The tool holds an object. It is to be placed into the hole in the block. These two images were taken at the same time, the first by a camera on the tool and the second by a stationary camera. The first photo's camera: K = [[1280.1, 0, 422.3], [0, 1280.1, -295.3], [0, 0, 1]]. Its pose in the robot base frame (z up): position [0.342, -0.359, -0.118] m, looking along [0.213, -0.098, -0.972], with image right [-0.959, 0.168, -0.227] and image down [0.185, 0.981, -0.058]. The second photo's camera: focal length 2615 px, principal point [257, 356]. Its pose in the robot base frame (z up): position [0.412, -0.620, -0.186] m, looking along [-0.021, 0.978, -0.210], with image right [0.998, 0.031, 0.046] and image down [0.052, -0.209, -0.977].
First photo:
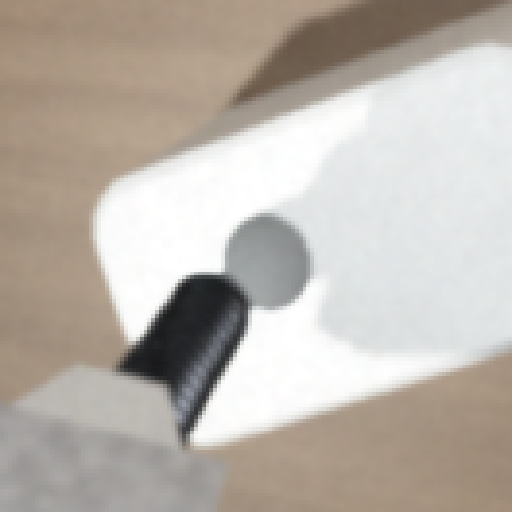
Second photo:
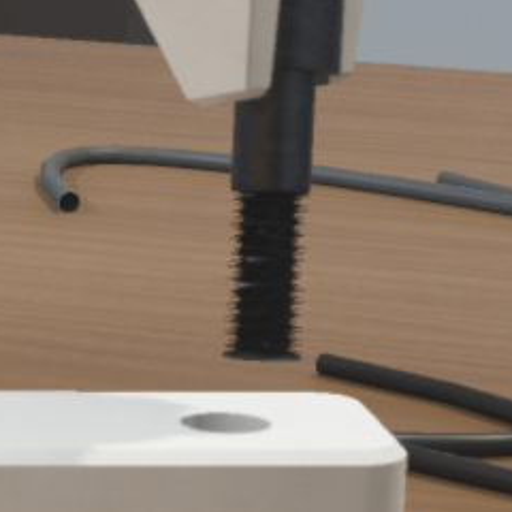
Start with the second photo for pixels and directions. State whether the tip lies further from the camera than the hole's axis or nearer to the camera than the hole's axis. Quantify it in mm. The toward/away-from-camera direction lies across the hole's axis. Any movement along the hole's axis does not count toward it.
further, 1.7 mm
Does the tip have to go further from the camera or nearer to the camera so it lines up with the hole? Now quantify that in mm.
nearer, 1.7 mm
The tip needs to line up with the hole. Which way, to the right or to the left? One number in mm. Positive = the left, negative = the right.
3.9
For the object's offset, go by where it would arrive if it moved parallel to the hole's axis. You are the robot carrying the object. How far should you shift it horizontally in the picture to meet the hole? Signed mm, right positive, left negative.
-3.9 mm
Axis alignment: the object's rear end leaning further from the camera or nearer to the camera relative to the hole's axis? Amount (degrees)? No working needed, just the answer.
further, 10°
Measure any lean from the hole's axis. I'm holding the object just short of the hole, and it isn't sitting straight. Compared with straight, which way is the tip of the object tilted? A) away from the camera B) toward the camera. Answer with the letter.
B
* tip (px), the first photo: [211, 309]
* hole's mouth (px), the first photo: [266, 263]
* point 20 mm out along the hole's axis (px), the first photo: [196, 337]
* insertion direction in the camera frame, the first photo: [0.23, 0.06, 0.97]
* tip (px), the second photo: [261, 359]
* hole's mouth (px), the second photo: [226, 422]
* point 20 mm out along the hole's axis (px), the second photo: [233, 259]
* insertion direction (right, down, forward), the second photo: [-0.05, 0.98, 0.21]
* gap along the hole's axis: 7.6 mm
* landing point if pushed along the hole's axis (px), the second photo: [259, 420]
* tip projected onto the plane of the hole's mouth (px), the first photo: [237, 282]
